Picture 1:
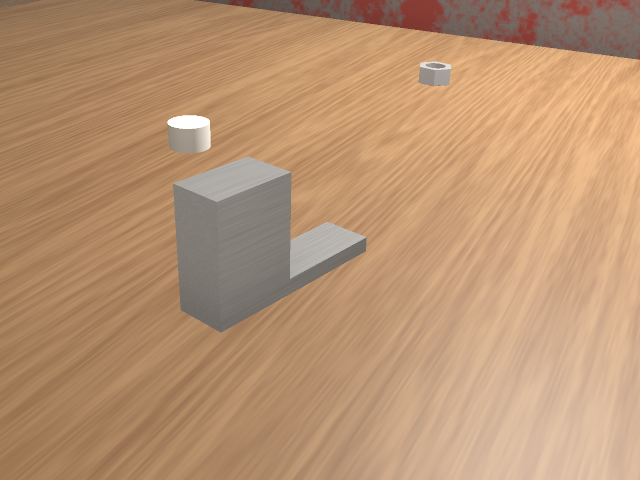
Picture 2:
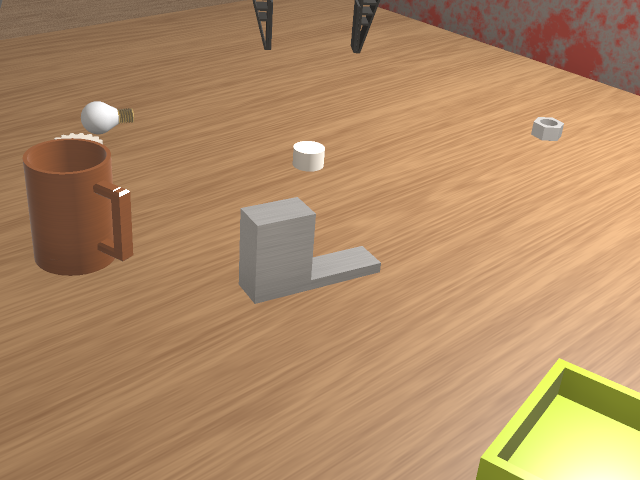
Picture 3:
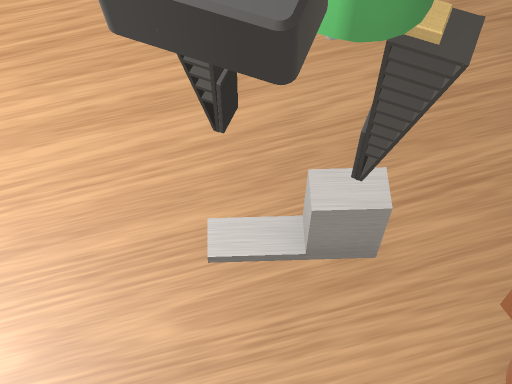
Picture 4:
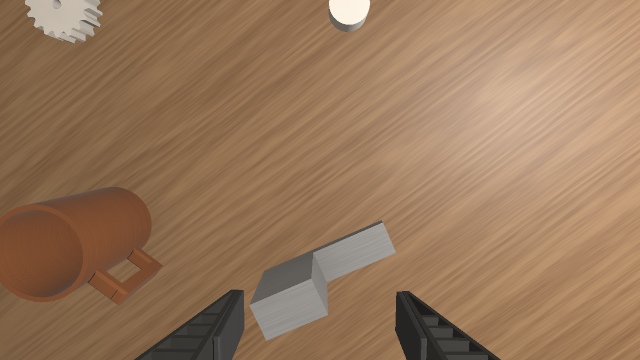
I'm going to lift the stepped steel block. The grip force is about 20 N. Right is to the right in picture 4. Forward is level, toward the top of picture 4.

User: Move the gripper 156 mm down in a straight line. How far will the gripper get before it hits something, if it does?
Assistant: All the way
